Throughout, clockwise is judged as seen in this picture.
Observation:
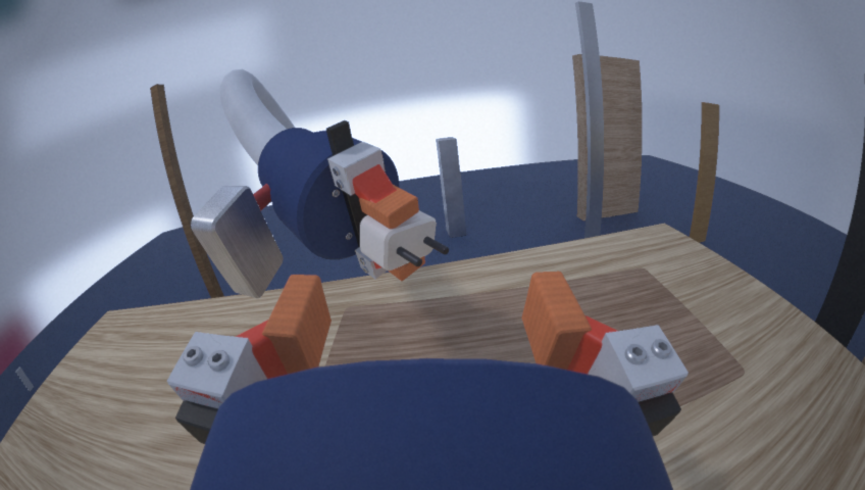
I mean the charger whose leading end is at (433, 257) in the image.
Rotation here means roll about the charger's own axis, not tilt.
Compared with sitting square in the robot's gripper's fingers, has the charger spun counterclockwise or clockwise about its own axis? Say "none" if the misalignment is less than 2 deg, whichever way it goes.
clockwise
